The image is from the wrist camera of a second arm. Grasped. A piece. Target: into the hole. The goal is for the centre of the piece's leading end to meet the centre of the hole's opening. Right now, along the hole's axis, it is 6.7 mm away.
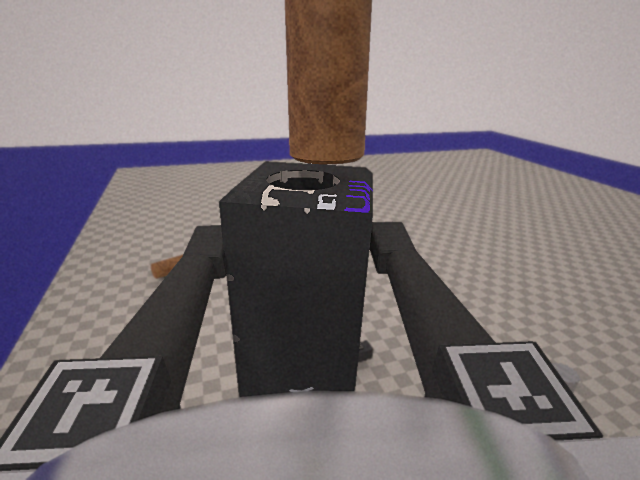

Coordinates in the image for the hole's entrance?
(303, 179)

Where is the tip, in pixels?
(326, 157)

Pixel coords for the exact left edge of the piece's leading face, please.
(293, 157)

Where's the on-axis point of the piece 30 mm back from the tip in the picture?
(328, 28)

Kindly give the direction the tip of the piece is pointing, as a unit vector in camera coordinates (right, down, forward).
[0.00, 0.92, 0.40]

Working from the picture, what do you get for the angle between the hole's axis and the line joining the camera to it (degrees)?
73.9°

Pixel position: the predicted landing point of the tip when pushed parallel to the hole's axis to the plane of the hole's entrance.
(326, 181)

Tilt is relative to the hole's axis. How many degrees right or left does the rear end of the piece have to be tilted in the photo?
1.6° right.

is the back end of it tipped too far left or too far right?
left

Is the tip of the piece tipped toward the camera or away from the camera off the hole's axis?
Toward

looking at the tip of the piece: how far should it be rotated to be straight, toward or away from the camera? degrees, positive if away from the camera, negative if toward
+2.2°
